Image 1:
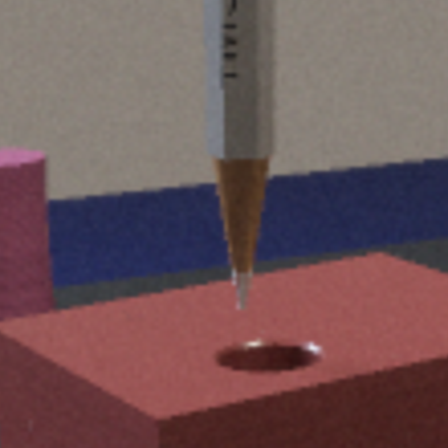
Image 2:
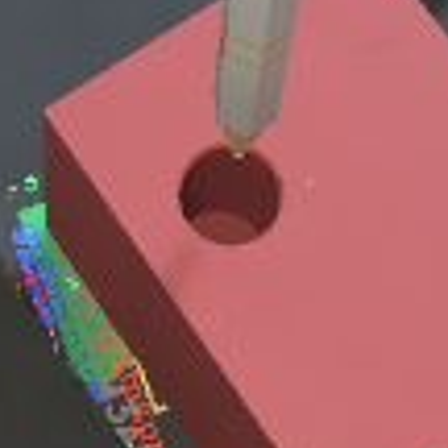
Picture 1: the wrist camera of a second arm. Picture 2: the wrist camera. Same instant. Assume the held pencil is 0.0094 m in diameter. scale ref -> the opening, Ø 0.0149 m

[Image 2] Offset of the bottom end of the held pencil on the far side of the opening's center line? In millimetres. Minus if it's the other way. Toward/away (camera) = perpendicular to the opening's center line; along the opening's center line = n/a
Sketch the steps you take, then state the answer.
Image 2: bottom at (238, 154), opening at (230, 194)
Image 1: bottom at (242, 307), opening at (269, 355)
Let g be the gap along the axis, d the offset away from image 2's camera, and s the offset to the right in image 2
s ≈ 0.0 mm
In image 2 it looks 5.7 mm out along the axis: 0.33 g + 0.95 d = 5.7
In image 1 it looks 6.9 mm out along the axis: 0.96 g + 0.07 d + 0.28 s = 6.9
Solving: g = 6.9 mm, d = 3.6 mm
Final answer: +3.6

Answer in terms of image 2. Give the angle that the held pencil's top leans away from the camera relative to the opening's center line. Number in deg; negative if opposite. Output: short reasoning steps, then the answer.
If it were straight, the held pencil would be seen about 20° from end-on
It's seen about 18° from end-on
Its top leans 20 - 18 = 2° towards the camera, so its bottom points away from the camera
Final answer: -2

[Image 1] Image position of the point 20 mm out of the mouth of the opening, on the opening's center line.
(264, 216)

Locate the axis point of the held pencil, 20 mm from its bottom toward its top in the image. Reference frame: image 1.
(241, 165)

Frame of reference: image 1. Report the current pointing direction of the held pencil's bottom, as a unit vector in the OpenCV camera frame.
[0.00, 0.90, 0.43]

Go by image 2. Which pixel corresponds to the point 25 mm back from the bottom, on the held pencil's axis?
(246, 96)

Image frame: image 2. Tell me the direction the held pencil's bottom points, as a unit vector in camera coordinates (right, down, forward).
[-0.10, 0.49, 0.86]

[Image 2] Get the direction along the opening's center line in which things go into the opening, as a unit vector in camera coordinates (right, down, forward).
[-0.12, 0.52, 0.85]

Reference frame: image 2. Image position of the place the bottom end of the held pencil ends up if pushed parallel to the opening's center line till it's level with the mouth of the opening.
(234, 171)

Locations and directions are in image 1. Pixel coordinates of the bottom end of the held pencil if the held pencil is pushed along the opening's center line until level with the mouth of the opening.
(244, 354)
